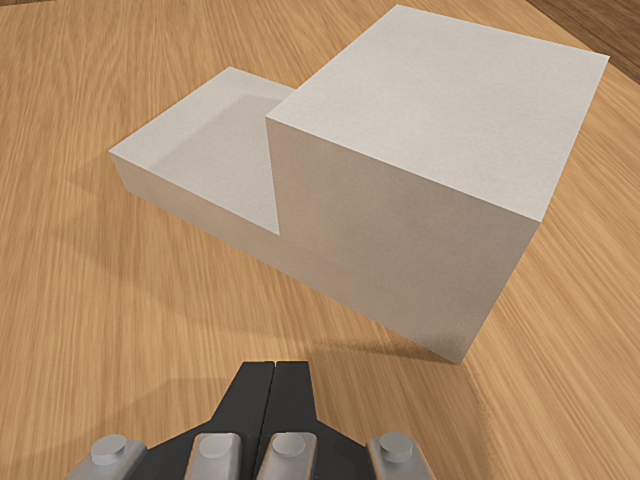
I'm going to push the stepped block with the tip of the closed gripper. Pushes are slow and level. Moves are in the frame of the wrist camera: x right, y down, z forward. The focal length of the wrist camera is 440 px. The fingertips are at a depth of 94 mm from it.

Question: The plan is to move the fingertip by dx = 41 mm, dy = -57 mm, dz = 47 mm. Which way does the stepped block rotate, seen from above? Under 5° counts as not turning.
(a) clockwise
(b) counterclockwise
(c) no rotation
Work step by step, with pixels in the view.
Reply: The push goes from (276, 397) to (419, 166).
In the view, it goes mostly up.
The center of mass is at (368, 170). Projected to the push's height, it's at (365, 200).
The push's line passes right of the center of mass.
Pushing up, right of the center of mass, turns it counterclockwise.
Answer: b

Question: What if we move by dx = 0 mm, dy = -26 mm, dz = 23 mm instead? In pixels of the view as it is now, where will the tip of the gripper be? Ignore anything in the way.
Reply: (285, 267)
